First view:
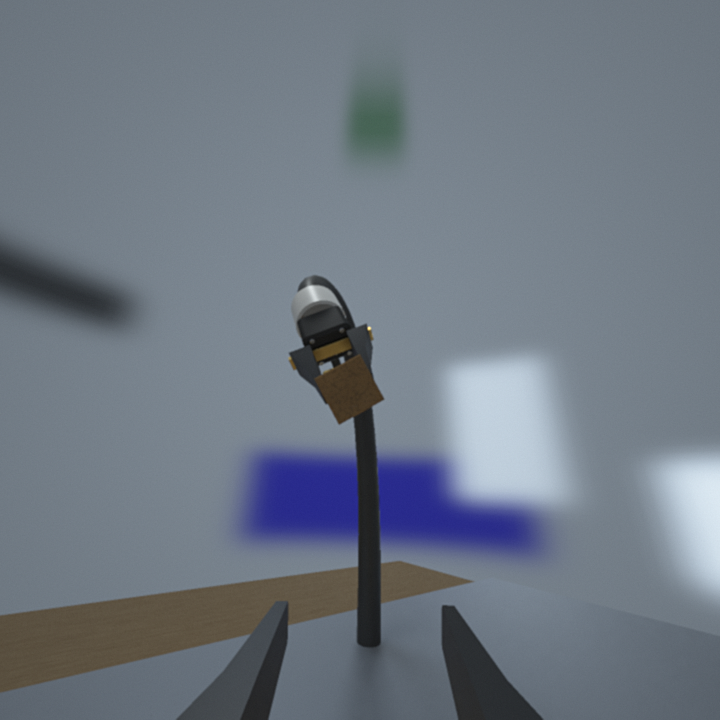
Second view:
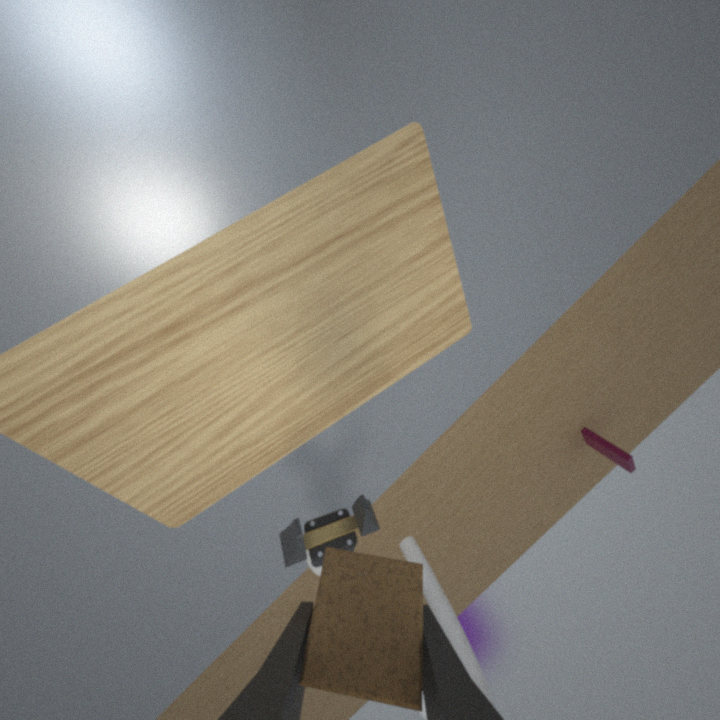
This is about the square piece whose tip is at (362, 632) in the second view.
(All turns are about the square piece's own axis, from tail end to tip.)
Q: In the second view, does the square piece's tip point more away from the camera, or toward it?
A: away

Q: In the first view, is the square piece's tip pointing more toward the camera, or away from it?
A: toward

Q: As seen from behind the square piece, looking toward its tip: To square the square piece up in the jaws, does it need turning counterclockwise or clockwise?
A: counterclockwise

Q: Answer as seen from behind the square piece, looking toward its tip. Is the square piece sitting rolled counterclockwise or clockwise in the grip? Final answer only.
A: clockwise

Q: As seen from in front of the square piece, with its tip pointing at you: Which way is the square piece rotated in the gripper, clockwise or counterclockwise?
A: counterclockwise
